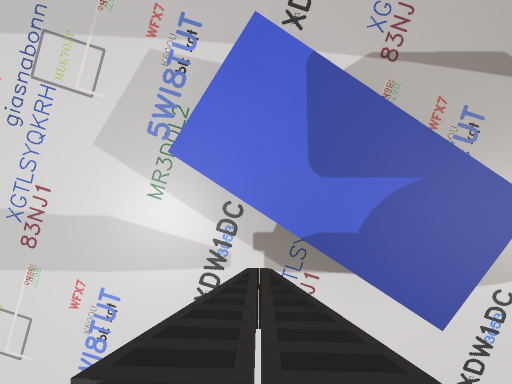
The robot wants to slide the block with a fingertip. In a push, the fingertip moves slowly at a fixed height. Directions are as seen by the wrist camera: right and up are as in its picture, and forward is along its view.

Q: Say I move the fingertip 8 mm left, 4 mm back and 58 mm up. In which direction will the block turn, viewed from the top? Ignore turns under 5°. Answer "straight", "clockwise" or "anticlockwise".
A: clockwise
